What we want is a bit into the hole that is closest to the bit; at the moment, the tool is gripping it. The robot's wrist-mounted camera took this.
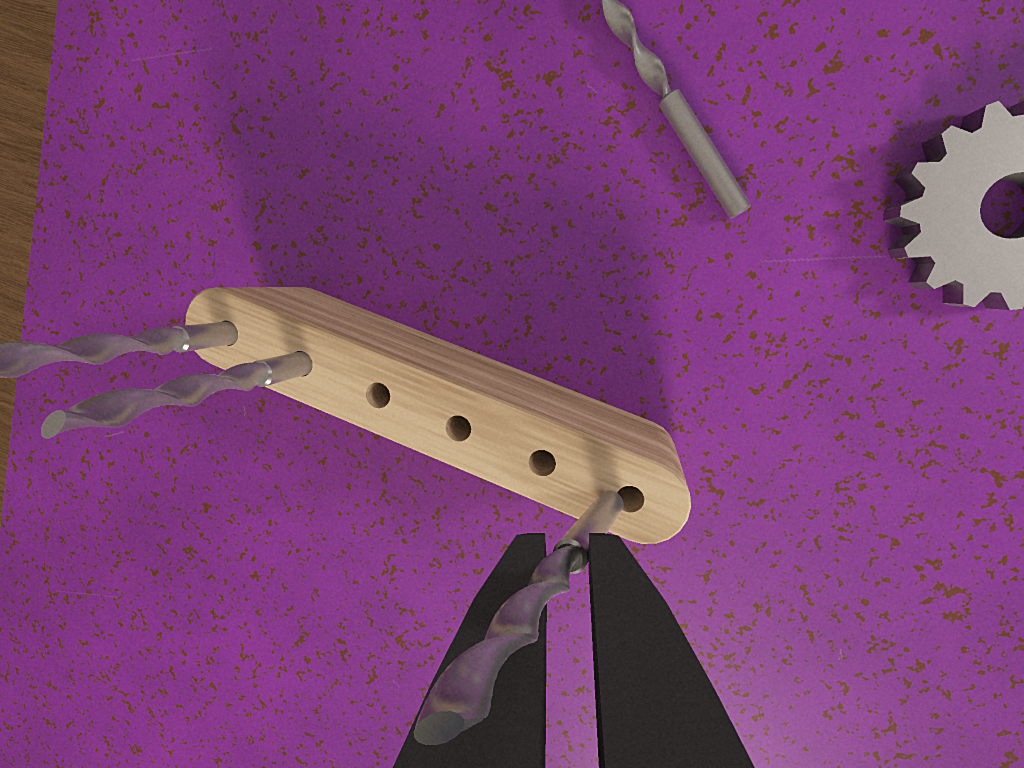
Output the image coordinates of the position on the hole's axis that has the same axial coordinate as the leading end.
(629, 500)
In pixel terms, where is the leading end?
(610, 502)
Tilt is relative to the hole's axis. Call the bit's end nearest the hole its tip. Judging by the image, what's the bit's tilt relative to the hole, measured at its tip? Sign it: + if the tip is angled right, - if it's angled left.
10°
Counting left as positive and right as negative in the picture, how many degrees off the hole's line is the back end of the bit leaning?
10°
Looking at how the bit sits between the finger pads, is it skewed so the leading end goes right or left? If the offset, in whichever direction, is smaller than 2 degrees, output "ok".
right
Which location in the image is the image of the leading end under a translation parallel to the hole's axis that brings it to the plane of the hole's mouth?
(610, 501)
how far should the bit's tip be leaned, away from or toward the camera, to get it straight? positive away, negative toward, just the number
-7°
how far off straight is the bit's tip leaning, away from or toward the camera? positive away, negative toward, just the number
+7°
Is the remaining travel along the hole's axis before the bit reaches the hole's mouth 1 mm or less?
yes
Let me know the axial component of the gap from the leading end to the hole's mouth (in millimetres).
1
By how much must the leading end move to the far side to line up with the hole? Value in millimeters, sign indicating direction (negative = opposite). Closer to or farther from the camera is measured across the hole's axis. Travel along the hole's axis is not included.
-1
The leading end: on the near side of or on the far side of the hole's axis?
far side
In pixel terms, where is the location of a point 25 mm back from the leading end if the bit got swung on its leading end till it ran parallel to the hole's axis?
(606, 565)
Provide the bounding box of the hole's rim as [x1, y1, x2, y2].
[615, 485, 644, 512]
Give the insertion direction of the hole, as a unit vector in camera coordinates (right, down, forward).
[0.20, -0.17, 0.97]
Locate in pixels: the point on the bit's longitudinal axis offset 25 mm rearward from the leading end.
(579, 543)
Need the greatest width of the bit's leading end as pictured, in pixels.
22
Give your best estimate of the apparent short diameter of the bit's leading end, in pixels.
20
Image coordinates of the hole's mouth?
(629, 499)
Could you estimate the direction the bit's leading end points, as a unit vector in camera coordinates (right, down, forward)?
[0.37, -0.04, 0.93]
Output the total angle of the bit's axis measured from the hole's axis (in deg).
12
